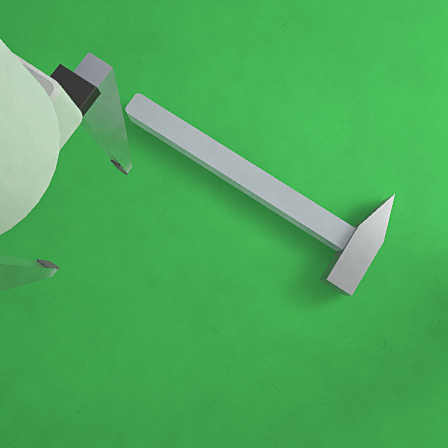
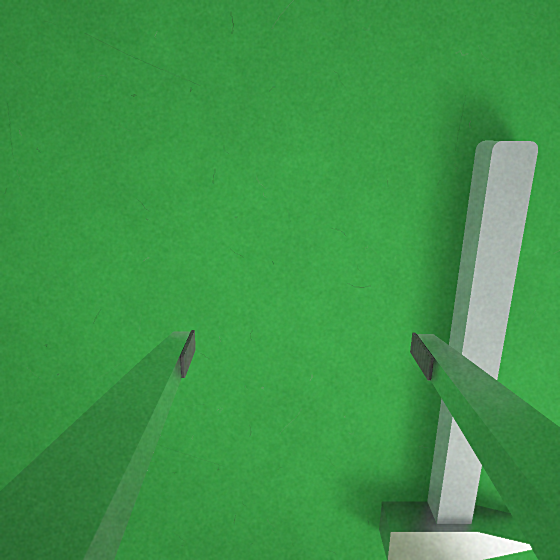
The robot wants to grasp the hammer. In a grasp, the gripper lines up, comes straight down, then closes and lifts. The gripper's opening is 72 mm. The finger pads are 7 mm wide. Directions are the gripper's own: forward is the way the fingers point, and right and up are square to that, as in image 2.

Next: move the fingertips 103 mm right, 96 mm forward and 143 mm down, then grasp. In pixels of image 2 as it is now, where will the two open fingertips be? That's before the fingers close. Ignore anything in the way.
[392, 480] and [504, 481]

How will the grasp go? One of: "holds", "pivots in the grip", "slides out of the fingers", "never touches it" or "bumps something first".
holds
